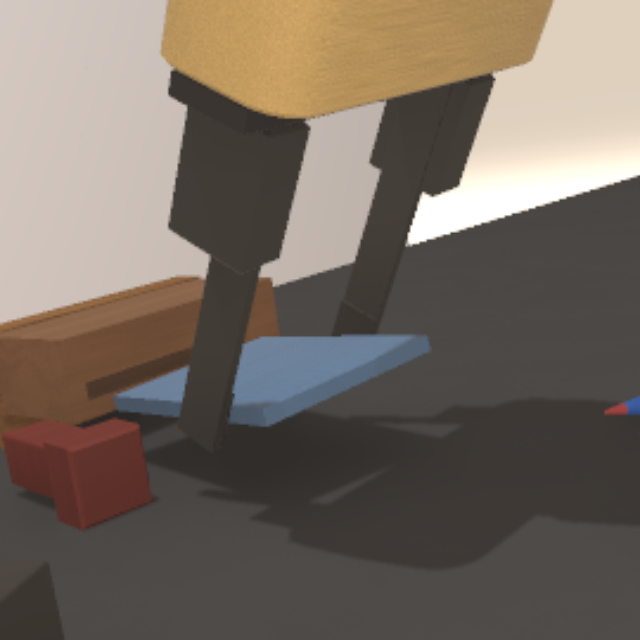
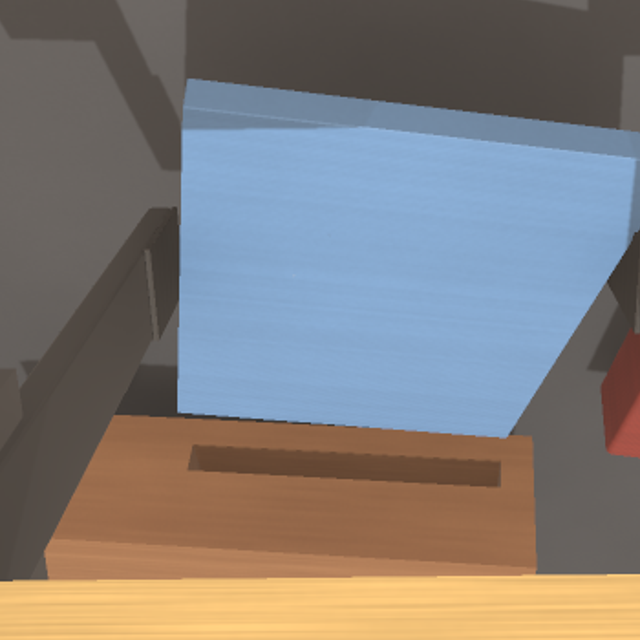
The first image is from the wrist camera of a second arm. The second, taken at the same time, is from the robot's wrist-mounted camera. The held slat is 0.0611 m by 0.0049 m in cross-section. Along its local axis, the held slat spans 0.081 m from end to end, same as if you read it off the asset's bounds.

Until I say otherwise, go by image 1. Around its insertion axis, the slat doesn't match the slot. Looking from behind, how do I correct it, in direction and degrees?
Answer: Clockwise by 4°
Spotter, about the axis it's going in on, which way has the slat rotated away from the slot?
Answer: Counterclockwise
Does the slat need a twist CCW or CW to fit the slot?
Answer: It needs a 4° twist CW.
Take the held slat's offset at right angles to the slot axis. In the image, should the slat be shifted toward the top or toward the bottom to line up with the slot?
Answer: Toward the top
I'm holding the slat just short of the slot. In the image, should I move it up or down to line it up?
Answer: up
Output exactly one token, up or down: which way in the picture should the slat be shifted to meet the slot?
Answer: up
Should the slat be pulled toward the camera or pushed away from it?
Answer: pushed
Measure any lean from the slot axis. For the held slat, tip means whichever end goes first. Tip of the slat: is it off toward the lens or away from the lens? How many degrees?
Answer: Away from the lens, 12°
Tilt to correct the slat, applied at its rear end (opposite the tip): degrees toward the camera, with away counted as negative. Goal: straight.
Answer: -12°
